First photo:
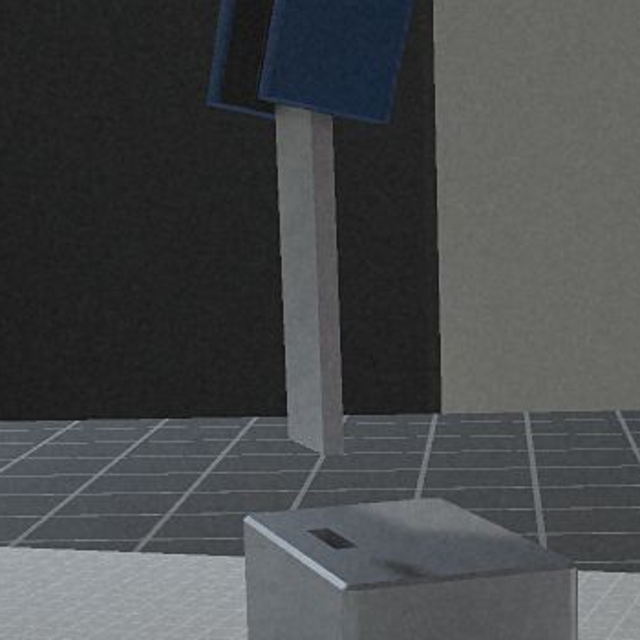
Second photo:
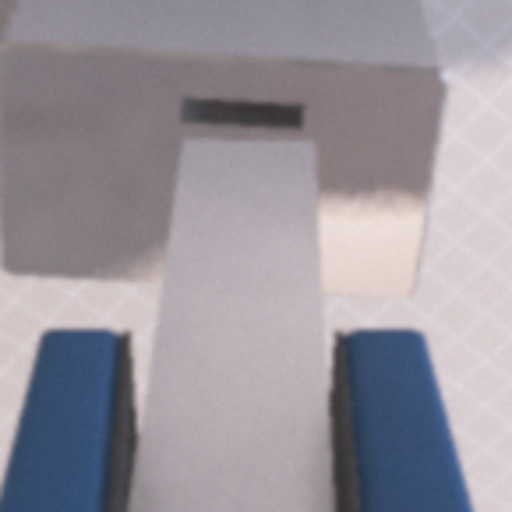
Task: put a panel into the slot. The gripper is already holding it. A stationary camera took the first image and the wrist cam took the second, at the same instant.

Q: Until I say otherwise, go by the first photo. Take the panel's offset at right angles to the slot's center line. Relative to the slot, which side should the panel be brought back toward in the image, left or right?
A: Right
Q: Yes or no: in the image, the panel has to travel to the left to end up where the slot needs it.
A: No
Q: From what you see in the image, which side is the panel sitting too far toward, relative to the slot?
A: The left
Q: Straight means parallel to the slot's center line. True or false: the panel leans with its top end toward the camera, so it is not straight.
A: True
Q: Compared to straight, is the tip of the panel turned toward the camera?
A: No
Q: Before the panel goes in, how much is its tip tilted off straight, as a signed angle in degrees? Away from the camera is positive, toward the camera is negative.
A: +3°
